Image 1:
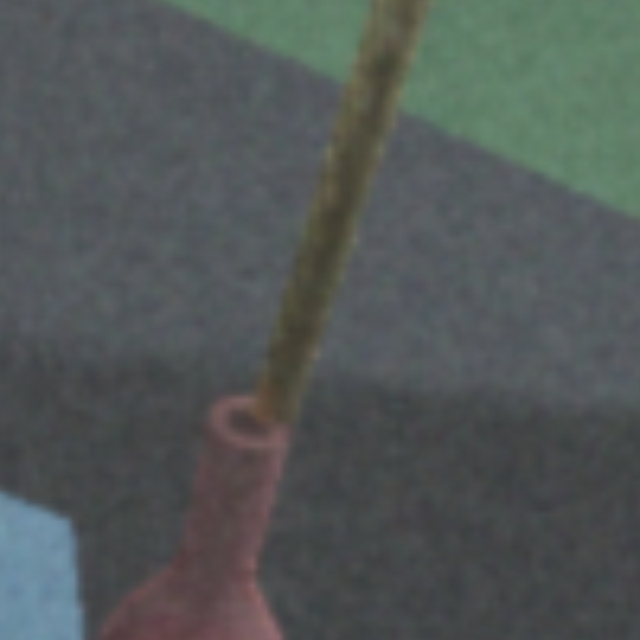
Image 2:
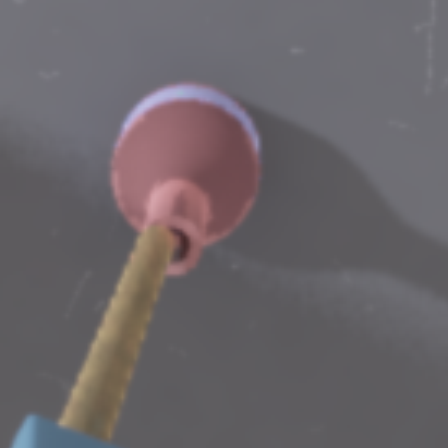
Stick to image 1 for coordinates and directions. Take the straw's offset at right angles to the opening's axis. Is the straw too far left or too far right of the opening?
right
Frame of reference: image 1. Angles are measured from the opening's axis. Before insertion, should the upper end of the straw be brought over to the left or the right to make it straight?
left
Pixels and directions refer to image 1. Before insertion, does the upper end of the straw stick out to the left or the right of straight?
right
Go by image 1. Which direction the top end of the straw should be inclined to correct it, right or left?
It should be inclined to the left.
